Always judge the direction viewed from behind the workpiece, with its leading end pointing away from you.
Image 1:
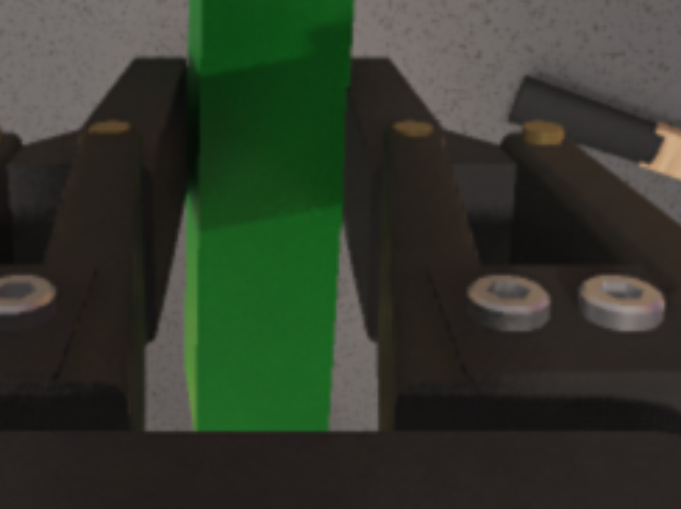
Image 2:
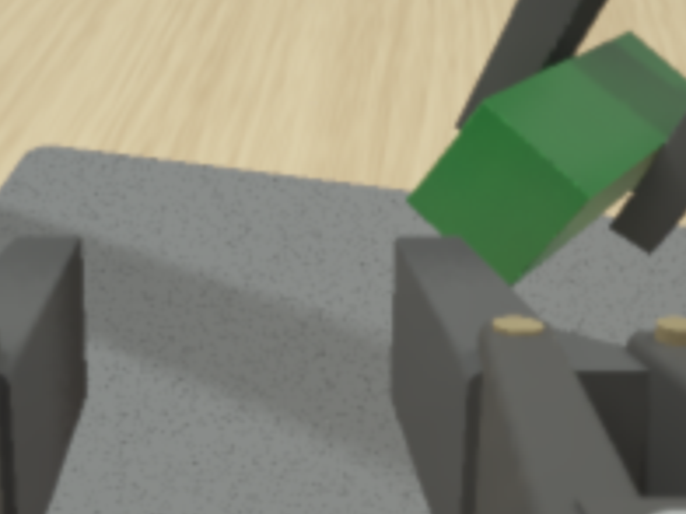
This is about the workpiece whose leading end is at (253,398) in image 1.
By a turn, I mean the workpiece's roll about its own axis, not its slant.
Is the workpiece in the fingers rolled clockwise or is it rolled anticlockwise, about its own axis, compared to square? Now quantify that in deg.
9 degrees anticlockwise
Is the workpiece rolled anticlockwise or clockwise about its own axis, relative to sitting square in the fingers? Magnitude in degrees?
9 degrees anticlockwise
